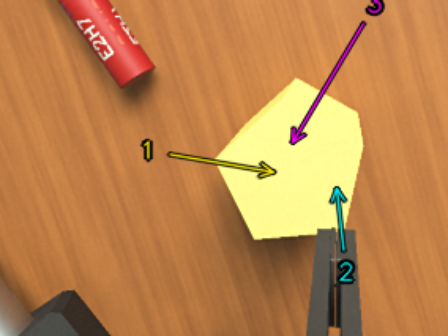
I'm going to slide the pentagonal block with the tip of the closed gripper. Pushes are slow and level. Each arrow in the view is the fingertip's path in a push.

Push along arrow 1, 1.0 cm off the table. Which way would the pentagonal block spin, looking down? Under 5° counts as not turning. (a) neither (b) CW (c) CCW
c
